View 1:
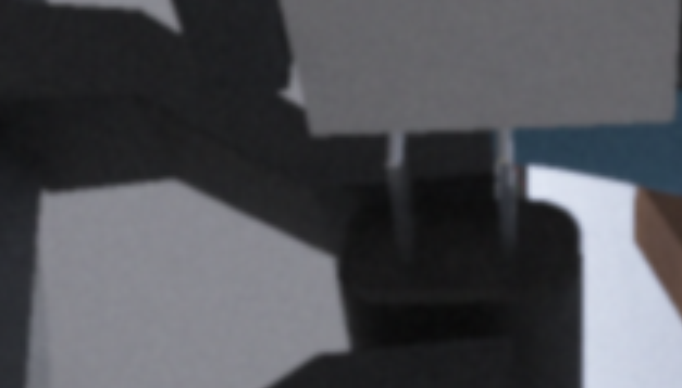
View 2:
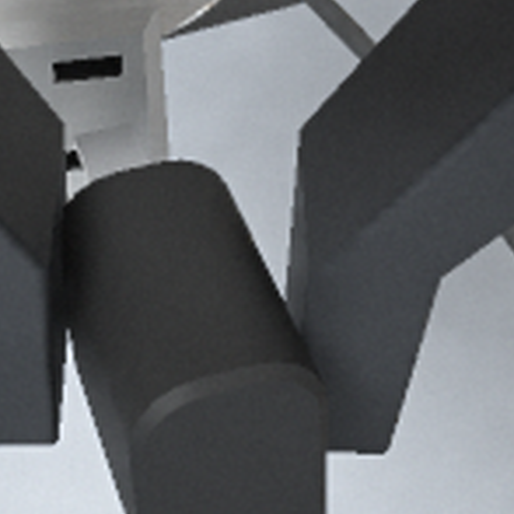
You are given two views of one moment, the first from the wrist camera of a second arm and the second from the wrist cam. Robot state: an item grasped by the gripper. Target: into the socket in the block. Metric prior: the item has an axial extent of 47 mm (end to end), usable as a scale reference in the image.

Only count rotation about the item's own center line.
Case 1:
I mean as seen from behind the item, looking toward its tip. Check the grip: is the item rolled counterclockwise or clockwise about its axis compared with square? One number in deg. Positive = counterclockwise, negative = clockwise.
5

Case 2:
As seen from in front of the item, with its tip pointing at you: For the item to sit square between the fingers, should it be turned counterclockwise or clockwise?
Counterclockwise

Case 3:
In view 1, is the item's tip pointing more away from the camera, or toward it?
Toward
